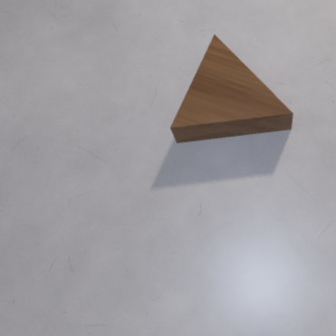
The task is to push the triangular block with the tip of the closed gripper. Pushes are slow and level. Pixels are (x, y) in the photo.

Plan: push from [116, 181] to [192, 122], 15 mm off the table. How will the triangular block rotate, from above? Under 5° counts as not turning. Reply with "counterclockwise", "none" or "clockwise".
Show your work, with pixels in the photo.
In the photo, it goes mostly right.
The center of mass is at [227, 99].
The push's line passes through the center of mass.
Pushing right, through the center of mass, slides it with almost no turn.
Answer: none
